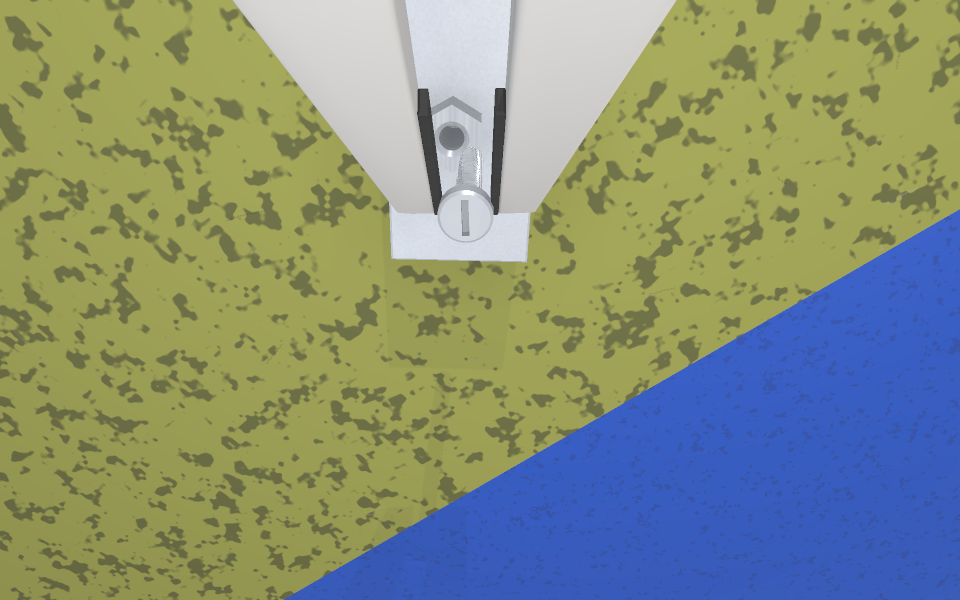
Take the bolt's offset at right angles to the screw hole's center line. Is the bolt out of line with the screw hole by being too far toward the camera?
No
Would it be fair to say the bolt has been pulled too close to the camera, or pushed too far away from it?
pushed
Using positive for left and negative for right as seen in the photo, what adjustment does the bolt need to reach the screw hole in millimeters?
+6 mm
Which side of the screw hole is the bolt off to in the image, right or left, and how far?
Right, 6 mm
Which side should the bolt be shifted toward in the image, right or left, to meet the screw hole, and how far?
Left, 6 mm
